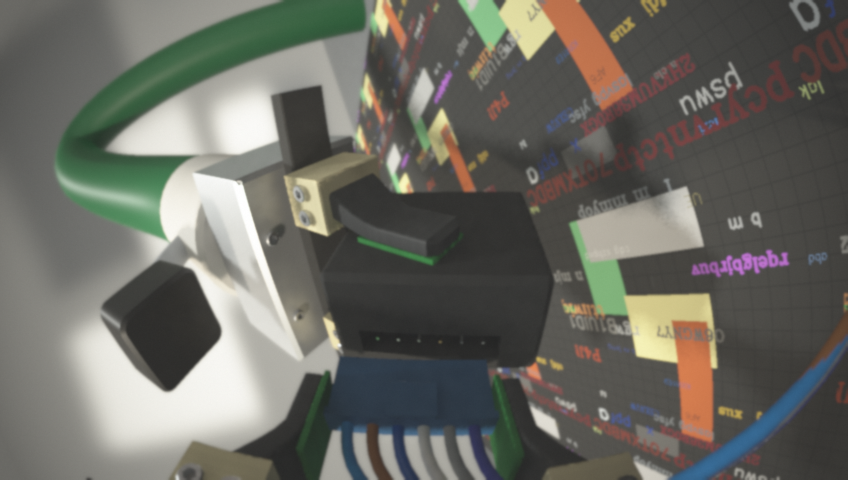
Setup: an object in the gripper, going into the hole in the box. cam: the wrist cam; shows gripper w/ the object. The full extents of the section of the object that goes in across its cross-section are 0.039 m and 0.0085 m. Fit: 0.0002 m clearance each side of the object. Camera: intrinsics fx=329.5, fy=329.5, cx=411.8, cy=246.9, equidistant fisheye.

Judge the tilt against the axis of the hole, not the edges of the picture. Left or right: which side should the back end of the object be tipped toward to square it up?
Left

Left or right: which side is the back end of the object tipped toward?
Right

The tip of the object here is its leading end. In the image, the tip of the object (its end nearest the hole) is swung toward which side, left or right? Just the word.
left

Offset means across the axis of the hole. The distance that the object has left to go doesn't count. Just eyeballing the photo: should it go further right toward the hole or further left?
It should go further right.

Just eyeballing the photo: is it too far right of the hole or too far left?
It's too far left.

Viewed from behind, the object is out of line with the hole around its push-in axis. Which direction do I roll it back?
Counterclockwise

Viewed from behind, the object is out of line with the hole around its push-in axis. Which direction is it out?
Clockwise

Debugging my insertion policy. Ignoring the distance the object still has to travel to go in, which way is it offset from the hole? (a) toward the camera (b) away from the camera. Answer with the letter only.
b
